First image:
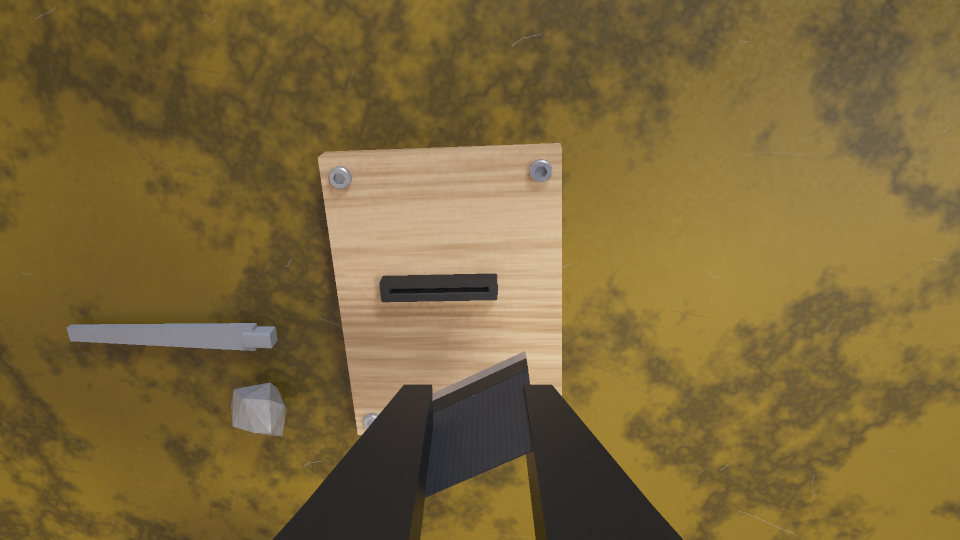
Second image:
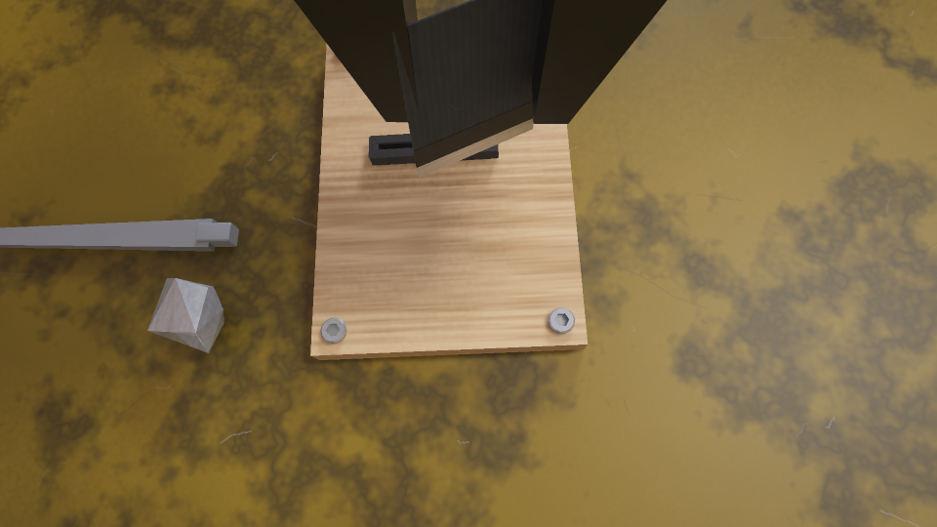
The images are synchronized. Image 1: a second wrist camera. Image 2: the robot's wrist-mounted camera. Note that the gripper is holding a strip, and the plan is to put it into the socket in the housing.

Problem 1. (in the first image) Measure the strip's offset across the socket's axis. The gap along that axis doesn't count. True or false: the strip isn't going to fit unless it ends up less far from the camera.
True
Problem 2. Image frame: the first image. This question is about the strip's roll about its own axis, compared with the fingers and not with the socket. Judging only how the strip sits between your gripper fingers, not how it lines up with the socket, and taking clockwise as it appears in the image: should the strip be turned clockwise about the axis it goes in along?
Yes
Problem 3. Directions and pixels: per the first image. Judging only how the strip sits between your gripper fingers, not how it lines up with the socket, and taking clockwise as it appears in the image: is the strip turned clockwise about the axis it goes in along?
No
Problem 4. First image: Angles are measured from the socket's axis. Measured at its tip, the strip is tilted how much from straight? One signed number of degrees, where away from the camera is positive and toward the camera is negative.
+6°
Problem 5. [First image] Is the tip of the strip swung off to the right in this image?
No.
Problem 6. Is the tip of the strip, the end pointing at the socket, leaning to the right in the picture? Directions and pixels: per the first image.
No
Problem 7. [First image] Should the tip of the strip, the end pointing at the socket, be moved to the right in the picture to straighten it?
Yes
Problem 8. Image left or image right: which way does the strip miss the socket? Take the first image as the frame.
Image right
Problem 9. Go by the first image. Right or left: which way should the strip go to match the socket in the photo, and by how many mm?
Left, 14 mm
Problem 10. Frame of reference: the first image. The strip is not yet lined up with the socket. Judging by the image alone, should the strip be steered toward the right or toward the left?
Toward the left
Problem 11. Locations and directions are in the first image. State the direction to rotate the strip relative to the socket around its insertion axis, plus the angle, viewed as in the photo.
clockwise, 25°
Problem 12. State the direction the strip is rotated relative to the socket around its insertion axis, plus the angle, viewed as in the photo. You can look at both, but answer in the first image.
counterclockwise, 25°
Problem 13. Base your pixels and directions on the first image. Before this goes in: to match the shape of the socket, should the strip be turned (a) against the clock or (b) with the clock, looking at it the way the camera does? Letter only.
b
